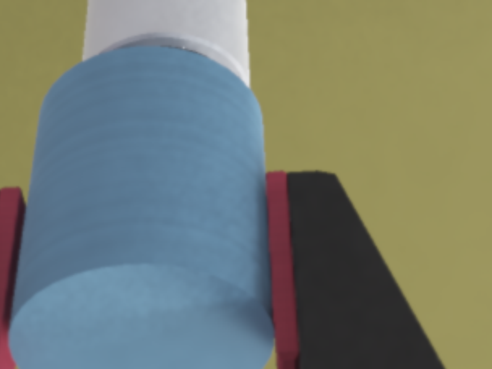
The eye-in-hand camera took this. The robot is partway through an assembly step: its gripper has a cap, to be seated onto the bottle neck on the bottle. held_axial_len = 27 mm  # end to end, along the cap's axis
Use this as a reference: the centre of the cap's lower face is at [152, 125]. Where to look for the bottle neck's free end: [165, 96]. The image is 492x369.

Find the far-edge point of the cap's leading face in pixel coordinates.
[150, 197]
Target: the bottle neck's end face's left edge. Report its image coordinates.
[79, 94]
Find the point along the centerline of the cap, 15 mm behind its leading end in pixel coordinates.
[147, 236]
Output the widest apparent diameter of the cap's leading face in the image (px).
222
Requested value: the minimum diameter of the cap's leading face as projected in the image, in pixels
152
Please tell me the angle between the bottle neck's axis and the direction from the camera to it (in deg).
46
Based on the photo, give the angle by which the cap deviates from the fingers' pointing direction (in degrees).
1
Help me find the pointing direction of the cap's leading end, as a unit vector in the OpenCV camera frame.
[-0.07, -0.68, 0.73]
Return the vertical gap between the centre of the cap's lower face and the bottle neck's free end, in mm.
4
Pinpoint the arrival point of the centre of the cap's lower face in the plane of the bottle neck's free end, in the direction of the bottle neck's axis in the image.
[153, 97]
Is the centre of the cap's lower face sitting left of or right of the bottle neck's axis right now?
Left
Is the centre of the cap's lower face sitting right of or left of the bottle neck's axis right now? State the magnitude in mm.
1 mm left
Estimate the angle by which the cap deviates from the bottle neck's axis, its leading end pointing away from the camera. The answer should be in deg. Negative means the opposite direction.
1
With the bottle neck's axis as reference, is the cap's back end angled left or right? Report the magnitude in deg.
0°
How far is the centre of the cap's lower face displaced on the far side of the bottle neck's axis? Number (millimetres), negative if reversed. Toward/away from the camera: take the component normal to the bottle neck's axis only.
0
